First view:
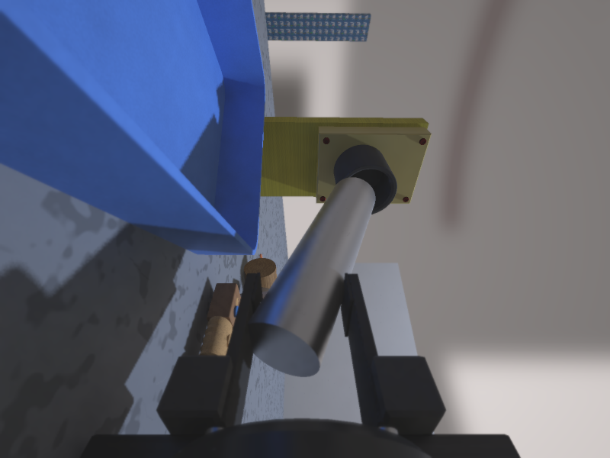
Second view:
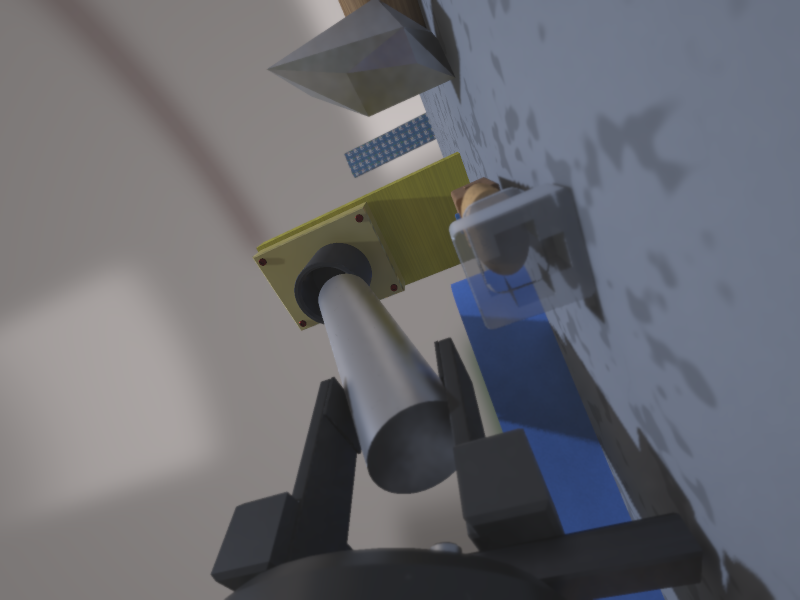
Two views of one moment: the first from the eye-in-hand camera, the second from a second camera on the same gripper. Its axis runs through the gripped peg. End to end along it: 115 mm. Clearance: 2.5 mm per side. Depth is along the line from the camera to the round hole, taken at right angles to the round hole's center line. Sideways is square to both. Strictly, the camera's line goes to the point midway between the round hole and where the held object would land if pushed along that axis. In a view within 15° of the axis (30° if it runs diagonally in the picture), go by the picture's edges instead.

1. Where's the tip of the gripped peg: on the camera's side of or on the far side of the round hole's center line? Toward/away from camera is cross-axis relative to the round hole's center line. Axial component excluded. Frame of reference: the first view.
camera's side
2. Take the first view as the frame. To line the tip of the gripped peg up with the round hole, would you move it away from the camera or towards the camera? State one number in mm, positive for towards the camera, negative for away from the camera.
-6.3
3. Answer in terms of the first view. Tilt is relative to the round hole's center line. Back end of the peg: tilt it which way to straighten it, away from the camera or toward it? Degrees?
Away from the camera, 11.2°
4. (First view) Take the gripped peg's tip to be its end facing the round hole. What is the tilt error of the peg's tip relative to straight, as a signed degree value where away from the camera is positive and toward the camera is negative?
+11.2°
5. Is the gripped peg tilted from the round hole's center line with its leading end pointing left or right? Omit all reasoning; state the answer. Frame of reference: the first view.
right
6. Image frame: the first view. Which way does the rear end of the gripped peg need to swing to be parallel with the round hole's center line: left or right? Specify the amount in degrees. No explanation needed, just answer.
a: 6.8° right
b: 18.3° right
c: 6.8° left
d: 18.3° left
b
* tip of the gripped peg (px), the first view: [353, 197]
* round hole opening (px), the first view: [367, 192]
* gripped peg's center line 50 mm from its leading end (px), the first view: [332, 240]
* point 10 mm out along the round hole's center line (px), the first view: [370, 199]
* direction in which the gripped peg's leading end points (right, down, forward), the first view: [0.36, -0.55, 0.76]
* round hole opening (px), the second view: [329, 295]
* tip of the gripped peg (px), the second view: [345, 299]
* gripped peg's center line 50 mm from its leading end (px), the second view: [365, 338]
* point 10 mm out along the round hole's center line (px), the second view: [325, 303]
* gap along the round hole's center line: 10.4 mm
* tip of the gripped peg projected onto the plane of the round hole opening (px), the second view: [348, 291]
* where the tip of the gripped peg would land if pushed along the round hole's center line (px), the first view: [351, 189]
